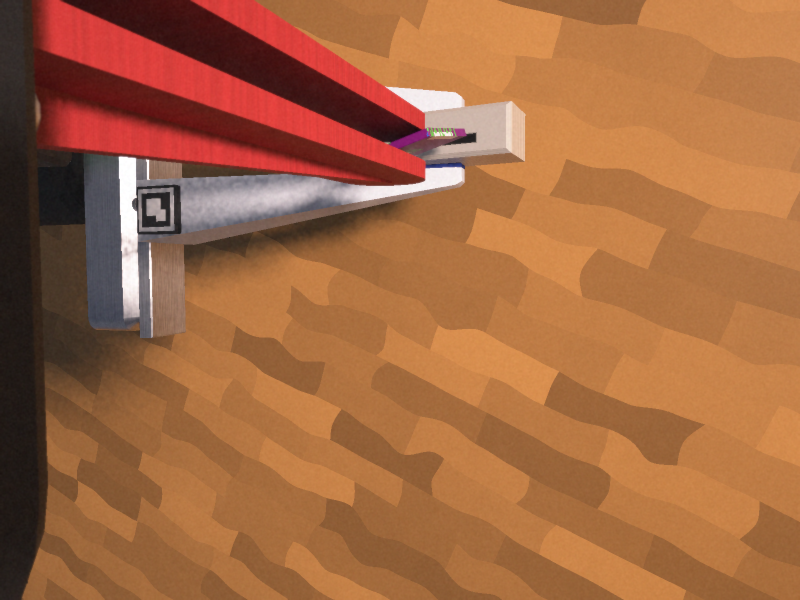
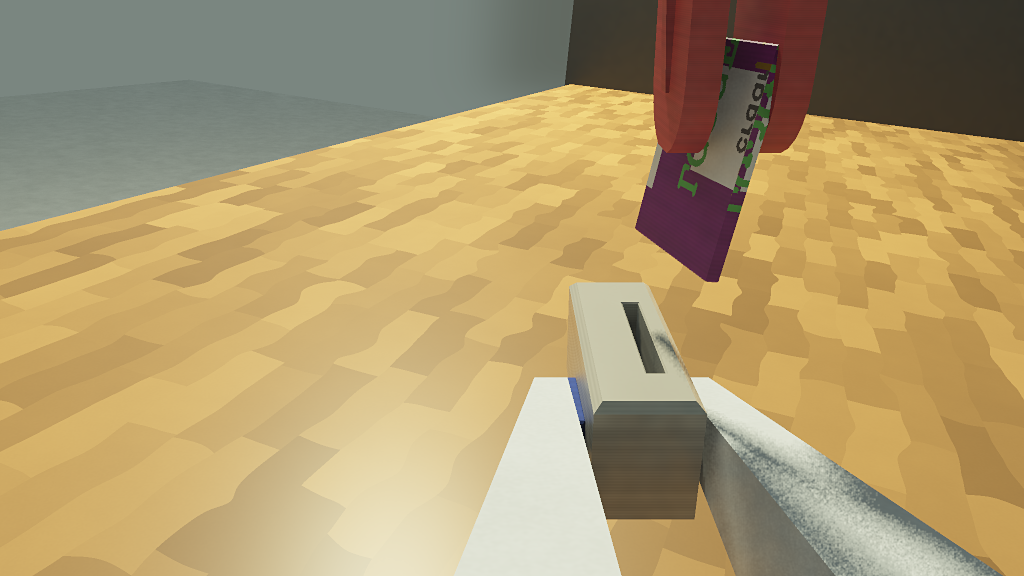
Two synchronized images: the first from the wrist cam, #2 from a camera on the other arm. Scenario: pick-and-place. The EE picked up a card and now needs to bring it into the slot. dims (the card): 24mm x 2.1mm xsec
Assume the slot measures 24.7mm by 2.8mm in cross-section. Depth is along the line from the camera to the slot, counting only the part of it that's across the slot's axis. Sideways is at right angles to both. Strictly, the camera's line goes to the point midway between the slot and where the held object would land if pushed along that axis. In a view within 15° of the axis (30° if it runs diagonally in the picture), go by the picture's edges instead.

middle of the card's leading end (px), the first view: [427, 147]
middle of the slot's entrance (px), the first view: [437, 141]
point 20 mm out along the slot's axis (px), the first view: [411, 128]
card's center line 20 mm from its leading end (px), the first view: [402, 148]
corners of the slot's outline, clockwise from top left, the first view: [400, 140], [475, 132], [475, 142], [400, 149]
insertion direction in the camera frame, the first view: [0.43, -0.04, 0.90]
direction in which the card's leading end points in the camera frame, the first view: [0.38, -0.24, 0.90]
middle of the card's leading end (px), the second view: [672, 253]
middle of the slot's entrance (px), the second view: [641, 334]
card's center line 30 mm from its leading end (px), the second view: [729, 53]
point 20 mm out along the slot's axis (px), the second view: [651, 213]
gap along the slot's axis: 12.9 mm
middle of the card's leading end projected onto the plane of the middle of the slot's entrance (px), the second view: [665, 328]
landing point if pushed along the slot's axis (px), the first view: [443, 154]

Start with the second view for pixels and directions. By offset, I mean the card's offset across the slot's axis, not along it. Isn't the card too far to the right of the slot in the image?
Yes

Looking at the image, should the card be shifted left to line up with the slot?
Yes

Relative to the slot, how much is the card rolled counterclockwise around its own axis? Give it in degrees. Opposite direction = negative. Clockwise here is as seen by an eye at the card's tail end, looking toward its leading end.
15

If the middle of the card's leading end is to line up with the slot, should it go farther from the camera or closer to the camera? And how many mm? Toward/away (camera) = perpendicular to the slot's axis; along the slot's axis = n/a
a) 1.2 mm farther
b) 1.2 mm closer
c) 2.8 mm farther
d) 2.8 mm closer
d

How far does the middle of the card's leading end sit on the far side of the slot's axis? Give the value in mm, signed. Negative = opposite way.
2.8

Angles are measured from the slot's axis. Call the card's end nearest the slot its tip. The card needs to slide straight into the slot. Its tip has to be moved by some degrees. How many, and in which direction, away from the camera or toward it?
5 degrees, away from the camera.

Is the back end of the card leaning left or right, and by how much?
Right, 10°

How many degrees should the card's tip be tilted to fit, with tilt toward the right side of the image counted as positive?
10°

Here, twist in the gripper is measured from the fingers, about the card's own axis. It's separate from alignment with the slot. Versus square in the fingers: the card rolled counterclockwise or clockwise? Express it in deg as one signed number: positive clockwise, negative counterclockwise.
-15
